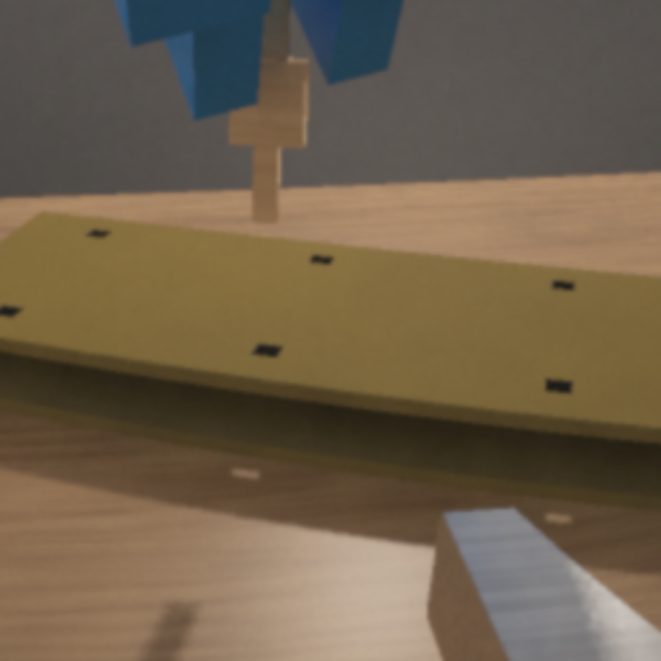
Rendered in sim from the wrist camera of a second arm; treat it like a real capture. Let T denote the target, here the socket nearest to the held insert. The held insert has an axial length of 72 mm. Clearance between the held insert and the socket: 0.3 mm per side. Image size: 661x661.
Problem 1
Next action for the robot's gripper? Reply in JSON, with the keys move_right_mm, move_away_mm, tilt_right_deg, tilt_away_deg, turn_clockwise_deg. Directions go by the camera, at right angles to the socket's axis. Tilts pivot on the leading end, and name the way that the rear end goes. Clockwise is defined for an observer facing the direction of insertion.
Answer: {"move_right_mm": 1.0, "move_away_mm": 4.2, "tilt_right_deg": -1, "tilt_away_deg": -4, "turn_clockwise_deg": 7}

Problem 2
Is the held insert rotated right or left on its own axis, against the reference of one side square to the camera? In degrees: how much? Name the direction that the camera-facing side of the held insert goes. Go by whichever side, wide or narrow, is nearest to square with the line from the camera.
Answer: Unclear from this view: probably between 50° left and 0°. I'd look again from closer, or from another side.

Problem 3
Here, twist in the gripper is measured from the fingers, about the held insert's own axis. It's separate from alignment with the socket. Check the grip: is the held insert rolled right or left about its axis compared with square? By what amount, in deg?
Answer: Unclear from this view: probably between 56° left and 6° left. I'd look again from closer, or from another side.

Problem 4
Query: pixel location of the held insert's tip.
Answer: (264, 220)

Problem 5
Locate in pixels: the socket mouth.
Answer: (267, 350)

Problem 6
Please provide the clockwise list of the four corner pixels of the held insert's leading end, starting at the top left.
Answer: (254, 216), (278, 217), (275, 224), (251, 222)

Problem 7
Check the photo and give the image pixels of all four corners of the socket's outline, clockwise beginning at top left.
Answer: (258, 343), (282, 346), (276, 357), (251, 354)

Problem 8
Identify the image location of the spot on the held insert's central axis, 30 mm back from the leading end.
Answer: (270, 63)

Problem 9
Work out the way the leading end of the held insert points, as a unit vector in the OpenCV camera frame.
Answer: [-0.01, 0.97, 0.23]

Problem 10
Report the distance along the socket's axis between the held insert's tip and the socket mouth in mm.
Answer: 29.7 mm

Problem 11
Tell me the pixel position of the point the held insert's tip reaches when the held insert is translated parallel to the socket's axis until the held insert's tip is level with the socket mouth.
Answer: (261, 359)

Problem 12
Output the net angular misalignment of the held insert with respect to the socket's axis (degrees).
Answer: 4°
